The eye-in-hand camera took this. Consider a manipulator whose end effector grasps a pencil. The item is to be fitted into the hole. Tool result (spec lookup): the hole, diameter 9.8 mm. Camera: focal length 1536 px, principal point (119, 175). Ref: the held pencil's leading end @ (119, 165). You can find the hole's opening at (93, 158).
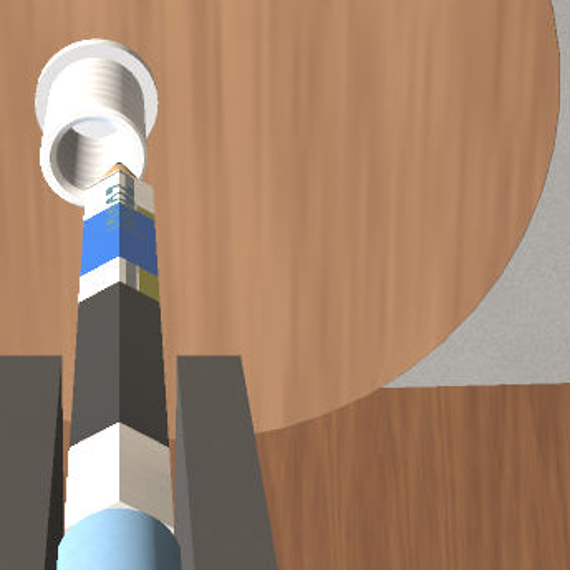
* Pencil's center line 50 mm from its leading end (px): (119, 330)
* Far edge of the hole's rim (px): (92, 193)
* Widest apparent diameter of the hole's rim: 75 px
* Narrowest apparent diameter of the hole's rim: 71 px
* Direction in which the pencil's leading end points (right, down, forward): [0.00, -0.32, 0.95]
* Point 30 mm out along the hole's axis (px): (89, 241)
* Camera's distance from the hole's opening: 19.9 cm
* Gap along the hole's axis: 6.8 mm
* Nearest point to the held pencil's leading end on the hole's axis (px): (92, 175)
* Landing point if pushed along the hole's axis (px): (119, 148)
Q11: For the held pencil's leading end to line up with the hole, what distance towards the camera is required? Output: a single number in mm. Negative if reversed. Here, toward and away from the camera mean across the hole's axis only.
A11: -1.4
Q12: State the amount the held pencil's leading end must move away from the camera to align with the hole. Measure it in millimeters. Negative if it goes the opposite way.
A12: 1.4
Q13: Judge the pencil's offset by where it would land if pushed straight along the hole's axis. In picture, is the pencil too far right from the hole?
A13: Yes
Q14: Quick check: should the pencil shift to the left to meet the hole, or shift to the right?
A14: It should shift to the left.
